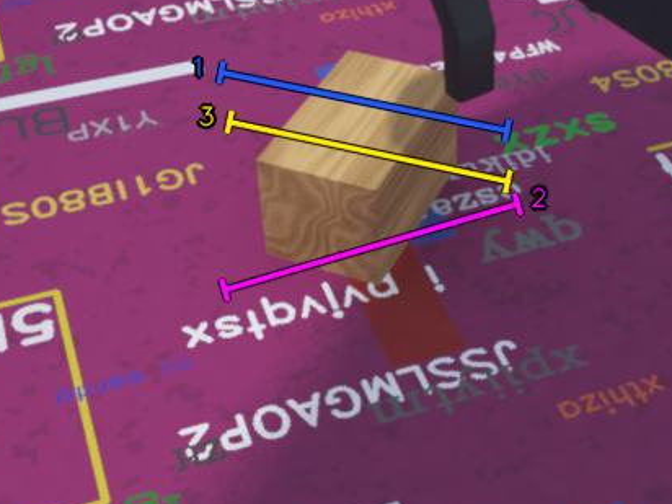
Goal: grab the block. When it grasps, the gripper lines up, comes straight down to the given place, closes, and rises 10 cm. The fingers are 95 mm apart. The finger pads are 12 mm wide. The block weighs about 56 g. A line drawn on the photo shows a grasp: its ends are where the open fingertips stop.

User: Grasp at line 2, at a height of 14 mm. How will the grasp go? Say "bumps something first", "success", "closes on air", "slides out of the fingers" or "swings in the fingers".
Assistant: slides out of the fingers
